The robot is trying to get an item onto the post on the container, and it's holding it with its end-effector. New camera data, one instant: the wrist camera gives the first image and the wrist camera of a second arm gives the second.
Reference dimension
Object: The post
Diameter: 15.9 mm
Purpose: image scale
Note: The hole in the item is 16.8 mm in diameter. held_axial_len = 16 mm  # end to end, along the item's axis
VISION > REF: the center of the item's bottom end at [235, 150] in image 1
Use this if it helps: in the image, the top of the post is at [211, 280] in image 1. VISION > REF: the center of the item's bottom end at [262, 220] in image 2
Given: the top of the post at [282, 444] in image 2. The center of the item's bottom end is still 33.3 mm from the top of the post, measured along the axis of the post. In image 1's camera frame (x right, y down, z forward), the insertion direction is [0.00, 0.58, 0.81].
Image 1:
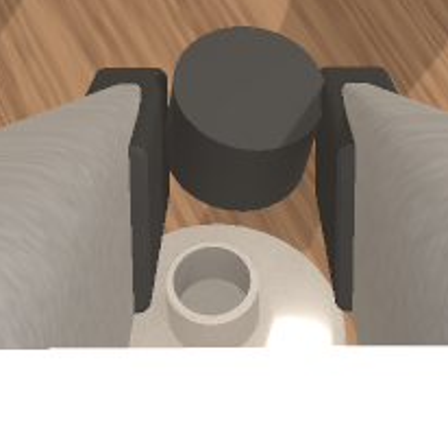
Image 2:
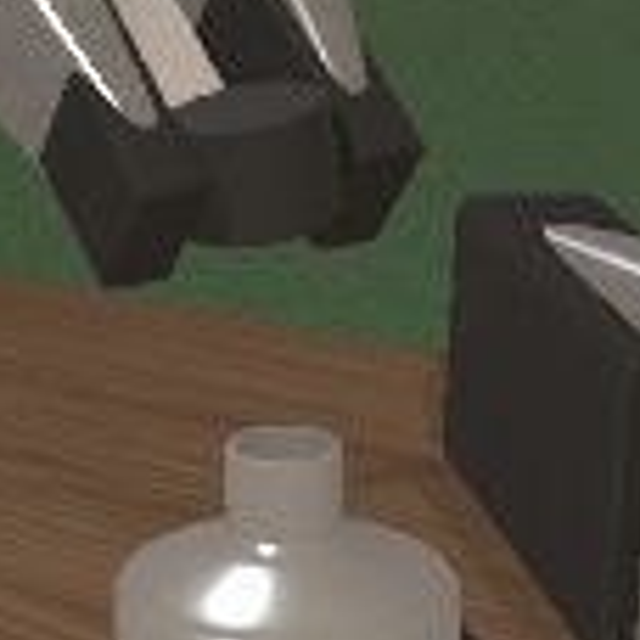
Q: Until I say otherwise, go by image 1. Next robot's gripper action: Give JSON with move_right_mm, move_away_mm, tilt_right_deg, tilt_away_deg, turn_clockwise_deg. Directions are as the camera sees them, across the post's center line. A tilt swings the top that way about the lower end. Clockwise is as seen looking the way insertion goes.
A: {"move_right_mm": -4.3, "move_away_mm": -3.0, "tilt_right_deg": -8, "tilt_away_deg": 1, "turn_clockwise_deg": 0}

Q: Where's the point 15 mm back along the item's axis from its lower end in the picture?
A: [249, 89]

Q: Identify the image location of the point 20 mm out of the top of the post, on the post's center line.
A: [208, 217]

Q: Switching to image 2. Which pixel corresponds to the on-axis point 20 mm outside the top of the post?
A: [279, 305]

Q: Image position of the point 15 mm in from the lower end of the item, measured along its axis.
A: [245, 112]

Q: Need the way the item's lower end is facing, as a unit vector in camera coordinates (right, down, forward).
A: [0.19, 0.92, 0.33]

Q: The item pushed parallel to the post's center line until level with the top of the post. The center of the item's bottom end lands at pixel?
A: [267, 456]

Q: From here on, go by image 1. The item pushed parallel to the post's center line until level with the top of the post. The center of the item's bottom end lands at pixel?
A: [237, 264]
